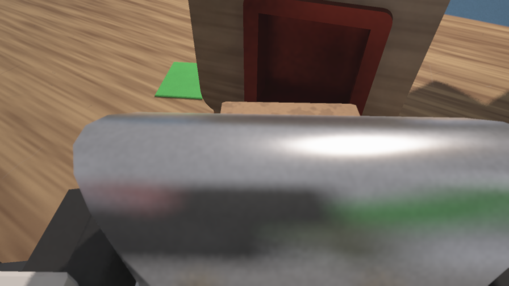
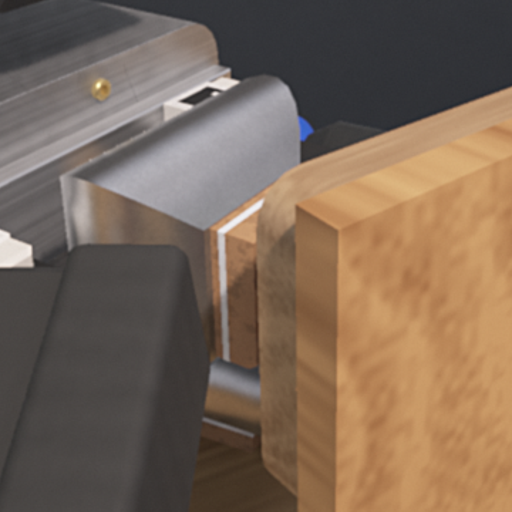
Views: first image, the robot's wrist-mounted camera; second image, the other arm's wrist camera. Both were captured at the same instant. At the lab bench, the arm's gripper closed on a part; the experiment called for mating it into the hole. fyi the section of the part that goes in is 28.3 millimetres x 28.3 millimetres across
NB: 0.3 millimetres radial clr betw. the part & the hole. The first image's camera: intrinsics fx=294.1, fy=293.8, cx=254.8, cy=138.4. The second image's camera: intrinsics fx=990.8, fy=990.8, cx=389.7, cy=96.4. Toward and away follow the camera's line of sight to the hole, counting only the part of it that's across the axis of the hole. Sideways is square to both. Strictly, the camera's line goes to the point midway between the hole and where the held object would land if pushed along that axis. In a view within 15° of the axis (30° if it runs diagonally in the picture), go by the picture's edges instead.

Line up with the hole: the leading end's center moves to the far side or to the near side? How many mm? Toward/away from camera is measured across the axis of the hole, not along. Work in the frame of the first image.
near side, 7.2 mm

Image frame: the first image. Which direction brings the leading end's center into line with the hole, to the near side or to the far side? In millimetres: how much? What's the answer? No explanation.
near side, 7.2 mm

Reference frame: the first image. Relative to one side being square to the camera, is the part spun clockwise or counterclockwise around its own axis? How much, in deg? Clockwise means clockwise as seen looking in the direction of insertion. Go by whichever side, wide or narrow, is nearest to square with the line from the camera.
clockwise, 7.9°

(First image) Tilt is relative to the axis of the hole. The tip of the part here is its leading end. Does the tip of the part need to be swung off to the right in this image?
Yes.

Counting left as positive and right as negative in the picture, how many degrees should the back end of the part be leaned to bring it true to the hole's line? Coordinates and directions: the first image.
18.3°
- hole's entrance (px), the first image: (304, 71)
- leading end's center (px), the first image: (283, 146)
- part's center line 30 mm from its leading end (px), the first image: (293, 268)
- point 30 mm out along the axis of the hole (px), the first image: (275, 138)
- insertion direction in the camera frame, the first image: [0.33, -0.65, 0.69]
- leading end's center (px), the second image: (295, 272)
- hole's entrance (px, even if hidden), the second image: (383, 291)
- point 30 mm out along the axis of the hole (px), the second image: (280, 225)
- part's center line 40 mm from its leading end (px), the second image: (138, 220)
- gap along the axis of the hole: 24.3 mm
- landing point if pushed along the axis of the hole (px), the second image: (379, 328)
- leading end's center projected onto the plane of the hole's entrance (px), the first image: (304, 93)
